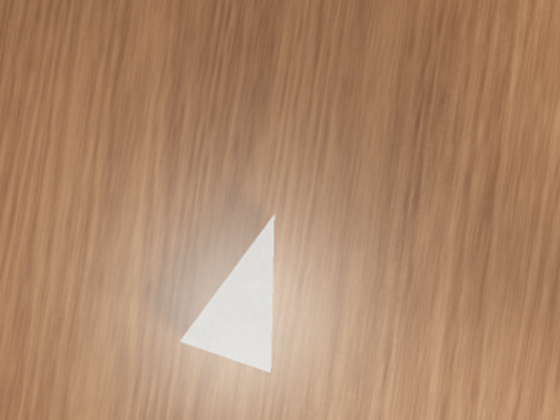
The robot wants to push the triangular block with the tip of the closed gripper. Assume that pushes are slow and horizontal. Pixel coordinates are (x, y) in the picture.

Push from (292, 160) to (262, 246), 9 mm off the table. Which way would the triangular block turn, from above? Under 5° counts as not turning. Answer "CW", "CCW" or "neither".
neither
